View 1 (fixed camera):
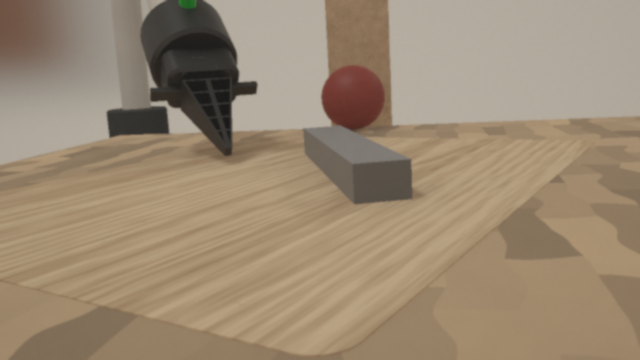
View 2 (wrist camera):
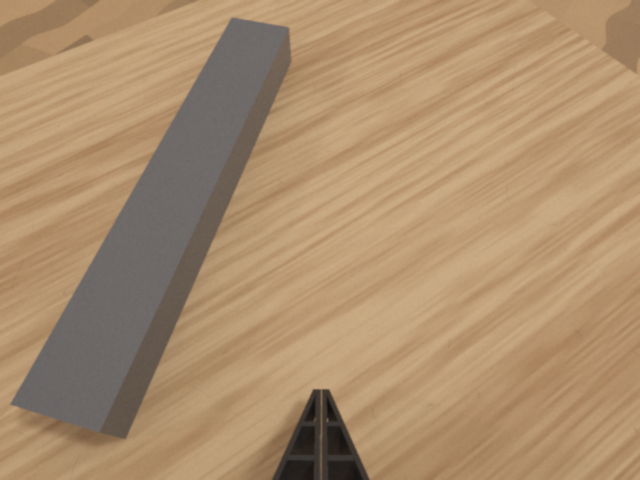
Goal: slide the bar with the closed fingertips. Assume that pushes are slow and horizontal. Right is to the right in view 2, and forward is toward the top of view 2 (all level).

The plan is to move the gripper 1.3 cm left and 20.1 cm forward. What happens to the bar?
It slides along with almost no turn.

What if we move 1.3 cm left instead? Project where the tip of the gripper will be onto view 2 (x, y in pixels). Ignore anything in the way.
[281, 398]

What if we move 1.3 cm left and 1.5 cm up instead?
[277, 389]

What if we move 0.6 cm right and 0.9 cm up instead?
[340, 393]
